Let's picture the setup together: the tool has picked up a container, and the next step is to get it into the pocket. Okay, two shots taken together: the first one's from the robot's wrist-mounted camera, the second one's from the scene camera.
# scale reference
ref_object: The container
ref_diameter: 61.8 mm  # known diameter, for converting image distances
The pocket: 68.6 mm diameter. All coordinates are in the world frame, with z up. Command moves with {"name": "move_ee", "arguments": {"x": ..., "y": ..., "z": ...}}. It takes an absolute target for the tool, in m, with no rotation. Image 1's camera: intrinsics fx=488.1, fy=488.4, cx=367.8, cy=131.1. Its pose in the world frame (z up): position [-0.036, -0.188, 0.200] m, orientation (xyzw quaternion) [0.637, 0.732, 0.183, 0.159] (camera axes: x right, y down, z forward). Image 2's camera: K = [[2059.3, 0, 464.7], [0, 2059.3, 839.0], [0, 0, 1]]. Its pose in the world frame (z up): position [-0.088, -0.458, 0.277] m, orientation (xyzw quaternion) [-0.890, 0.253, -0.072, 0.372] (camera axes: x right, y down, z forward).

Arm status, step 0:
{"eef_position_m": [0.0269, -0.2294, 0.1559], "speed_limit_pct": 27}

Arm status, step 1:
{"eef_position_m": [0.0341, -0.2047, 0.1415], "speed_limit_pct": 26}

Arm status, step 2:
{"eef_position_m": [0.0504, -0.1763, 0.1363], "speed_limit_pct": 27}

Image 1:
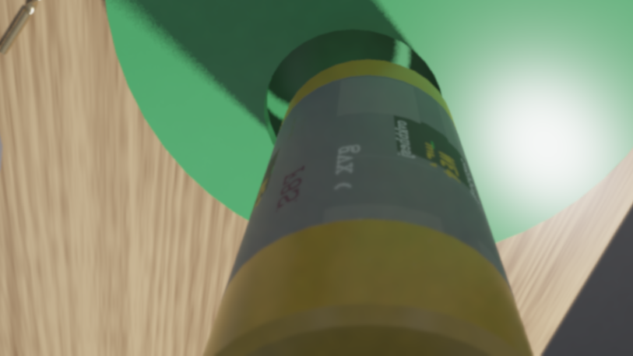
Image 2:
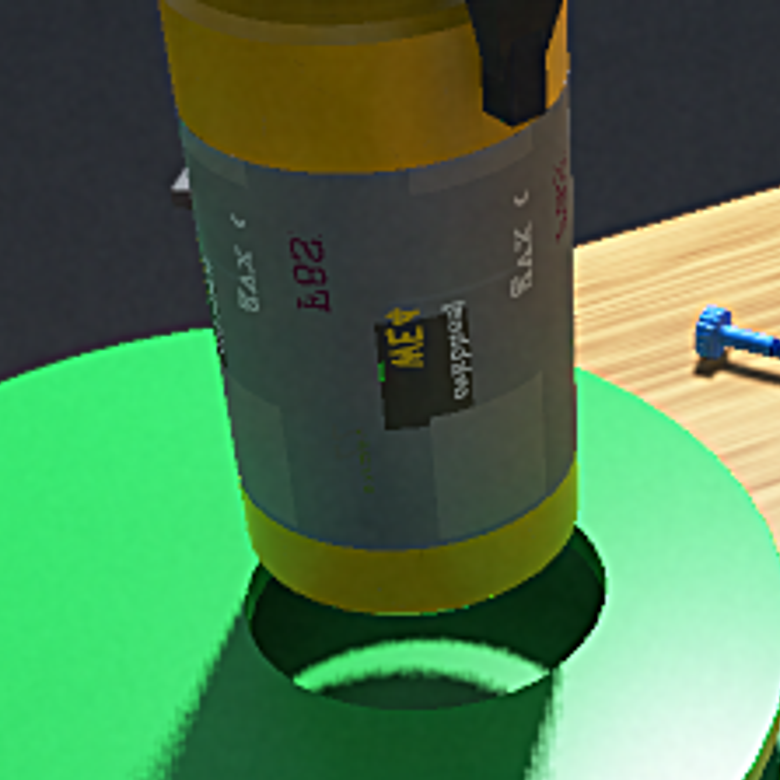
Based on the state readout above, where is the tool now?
[0.0504, -0.1763, 0.1363]
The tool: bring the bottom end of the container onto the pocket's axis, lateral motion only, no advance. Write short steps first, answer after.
Now at [0.0504, -0.1763, 0.1363]
Move by [-0.0018, -0.0057, 0.0000]
x: 0.0504 - 0.0018 = 0.0486
y: -0.1763 - 0.0057 = -0.1820
z: 0.1363 + 0.0000 = 0.1363
Answer: {"name": "move_ee", "arguments": {"x": 0.0486, "y": -0.1820, "z": 0.1363}}
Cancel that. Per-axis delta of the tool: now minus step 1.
[0.0163, 0.0284, -0.0052]
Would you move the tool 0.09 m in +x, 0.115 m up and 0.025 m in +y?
{"name": "move_ee", "arguments": {"x": 0.1404, "y": -0.1513, "z": 0.2513}}
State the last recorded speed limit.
27%
